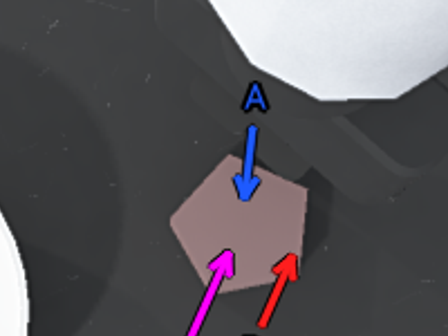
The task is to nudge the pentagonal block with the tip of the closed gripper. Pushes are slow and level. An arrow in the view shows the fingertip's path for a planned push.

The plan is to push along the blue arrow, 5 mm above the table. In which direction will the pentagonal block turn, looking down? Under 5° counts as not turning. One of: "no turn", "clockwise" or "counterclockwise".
no turn
